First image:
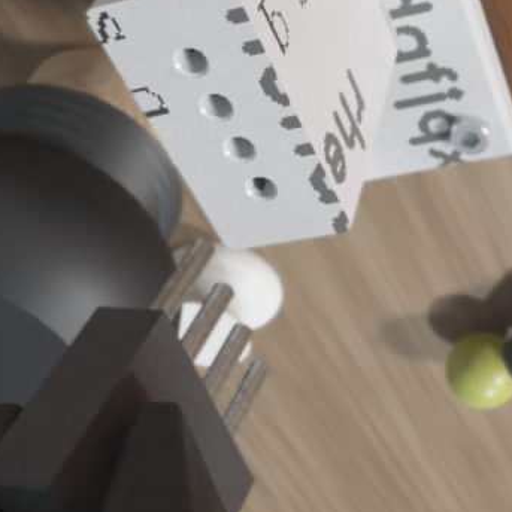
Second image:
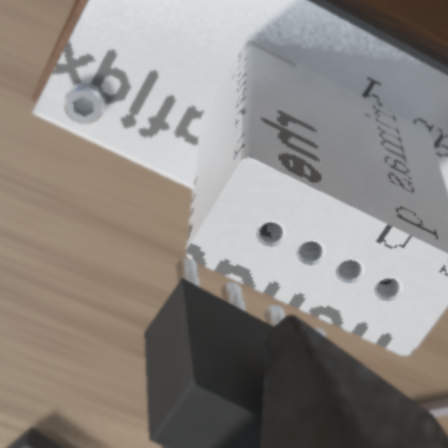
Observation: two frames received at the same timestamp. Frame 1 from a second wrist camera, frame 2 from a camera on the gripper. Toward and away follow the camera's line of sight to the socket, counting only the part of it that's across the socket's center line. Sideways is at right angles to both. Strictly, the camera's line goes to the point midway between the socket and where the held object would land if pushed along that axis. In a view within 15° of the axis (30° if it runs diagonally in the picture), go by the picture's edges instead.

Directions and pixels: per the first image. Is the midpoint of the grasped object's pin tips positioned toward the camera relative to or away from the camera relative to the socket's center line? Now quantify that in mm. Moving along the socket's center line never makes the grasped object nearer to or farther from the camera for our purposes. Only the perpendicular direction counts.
7.3 mm away
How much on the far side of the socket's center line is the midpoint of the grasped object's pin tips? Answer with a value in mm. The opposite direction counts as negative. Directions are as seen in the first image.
7.3
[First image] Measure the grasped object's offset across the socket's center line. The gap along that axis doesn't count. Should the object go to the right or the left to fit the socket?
It should go to the left.
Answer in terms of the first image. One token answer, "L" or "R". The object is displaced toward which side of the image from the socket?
R
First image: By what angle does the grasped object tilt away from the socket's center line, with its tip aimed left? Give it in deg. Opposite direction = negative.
-9
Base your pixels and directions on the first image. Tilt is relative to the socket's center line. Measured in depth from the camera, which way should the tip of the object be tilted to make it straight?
Away from the camera
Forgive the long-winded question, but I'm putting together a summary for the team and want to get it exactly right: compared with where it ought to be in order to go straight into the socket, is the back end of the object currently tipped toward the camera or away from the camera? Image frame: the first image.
Away
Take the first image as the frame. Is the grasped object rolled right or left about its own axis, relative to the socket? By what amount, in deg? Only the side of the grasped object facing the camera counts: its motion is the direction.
5 deg right
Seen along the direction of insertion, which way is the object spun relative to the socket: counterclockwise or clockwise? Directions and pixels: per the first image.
It's spun clockwise.
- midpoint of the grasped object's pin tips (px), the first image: [233, 310]
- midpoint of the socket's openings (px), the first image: [228, 128]
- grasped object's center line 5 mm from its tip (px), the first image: [209, 351]
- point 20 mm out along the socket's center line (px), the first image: [162, 278]
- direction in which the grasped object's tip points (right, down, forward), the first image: [0.27, -0.66, 0.71]
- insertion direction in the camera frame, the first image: [0.11, -0.68, 0.73]
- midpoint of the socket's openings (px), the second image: [330, 262]
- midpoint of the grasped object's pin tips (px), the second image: [252, 303]
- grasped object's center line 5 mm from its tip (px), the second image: [258, 328]
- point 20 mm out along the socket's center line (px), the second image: [342, 374]
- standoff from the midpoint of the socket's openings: 14.6 mm
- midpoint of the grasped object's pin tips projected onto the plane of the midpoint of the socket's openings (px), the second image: [253, 226]
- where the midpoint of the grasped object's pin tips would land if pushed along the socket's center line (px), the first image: [271, 204]
